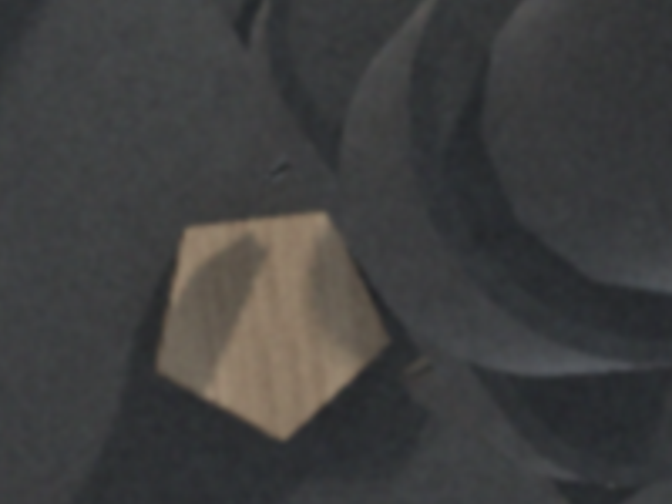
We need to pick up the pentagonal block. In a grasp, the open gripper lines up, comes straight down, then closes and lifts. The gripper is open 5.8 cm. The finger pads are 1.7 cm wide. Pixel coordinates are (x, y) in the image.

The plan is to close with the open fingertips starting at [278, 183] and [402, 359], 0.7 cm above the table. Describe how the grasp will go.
It's held firmly, and lifts cleanly.
